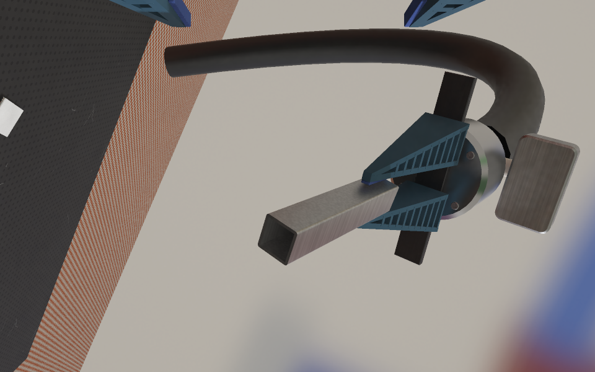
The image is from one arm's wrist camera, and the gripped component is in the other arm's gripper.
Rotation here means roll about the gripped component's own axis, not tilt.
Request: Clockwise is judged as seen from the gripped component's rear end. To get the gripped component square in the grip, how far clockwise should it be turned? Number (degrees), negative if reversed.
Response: 8.7

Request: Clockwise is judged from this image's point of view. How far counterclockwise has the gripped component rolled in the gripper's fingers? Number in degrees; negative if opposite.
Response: -8.7

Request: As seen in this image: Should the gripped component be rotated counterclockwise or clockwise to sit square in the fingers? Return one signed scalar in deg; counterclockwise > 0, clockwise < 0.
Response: 8.7
